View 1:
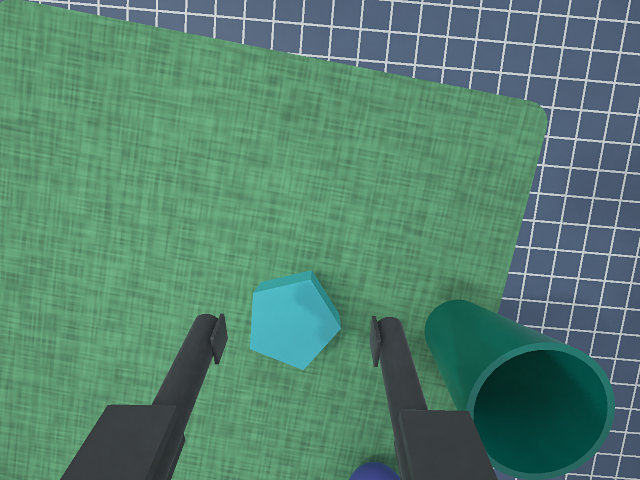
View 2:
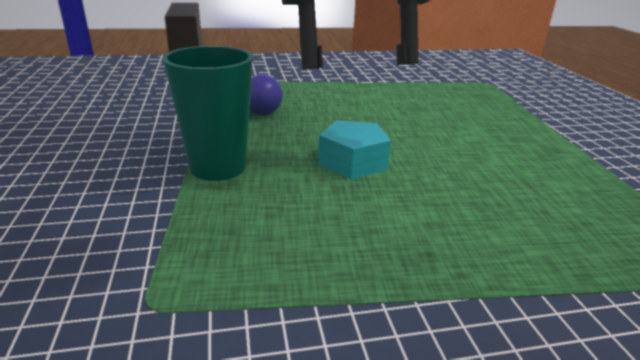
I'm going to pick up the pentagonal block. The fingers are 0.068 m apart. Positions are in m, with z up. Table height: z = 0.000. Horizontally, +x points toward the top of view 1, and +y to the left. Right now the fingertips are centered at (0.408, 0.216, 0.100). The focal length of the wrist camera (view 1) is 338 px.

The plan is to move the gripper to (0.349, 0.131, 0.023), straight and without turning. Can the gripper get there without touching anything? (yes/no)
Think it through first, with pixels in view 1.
Path of the gripper's tip: (298, 327) to (425, 364)
Height above the table: 0.100 m to 0.023 m
After 0.043 m, a finger hits the cup at (468, 401).
Answer: no

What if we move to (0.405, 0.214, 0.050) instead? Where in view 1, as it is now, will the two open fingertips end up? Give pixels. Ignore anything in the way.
(253, 299) and (363, 301)
